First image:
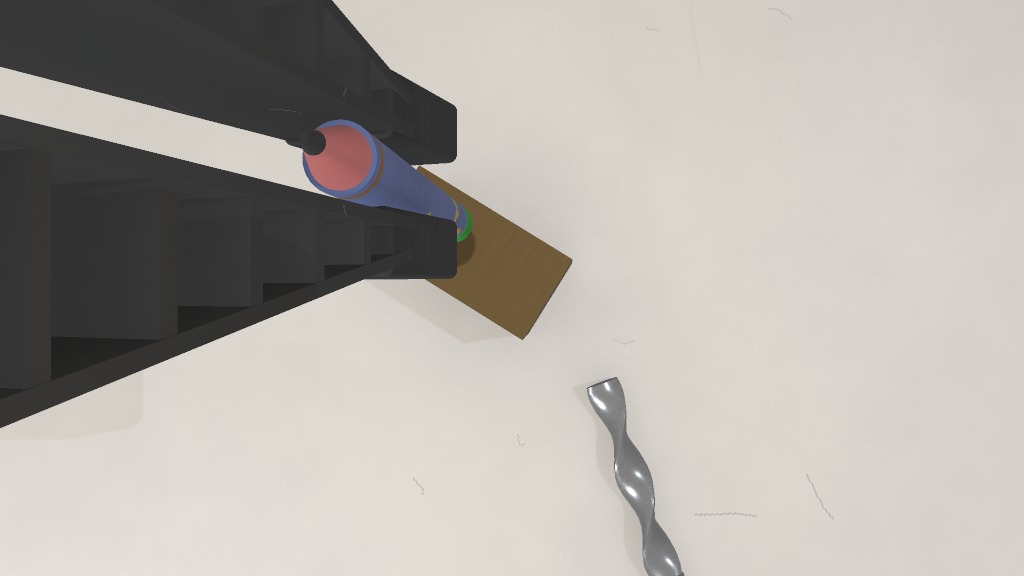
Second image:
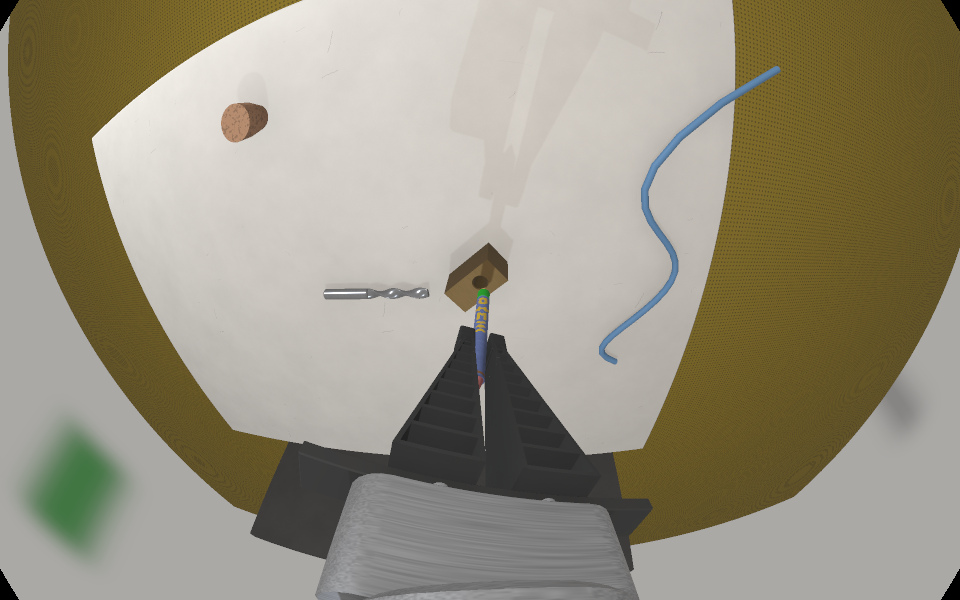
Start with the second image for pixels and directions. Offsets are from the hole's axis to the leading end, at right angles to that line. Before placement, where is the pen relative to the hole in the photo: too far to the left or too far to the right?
It's too far to the right.
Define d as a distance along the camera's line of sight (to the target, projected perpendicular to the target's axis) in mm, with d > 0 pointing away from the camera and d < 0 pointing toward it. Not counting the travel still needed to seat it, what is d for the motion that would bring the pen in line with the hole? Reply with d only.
-3.0
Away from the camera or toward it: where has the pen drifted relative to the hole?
Away from it
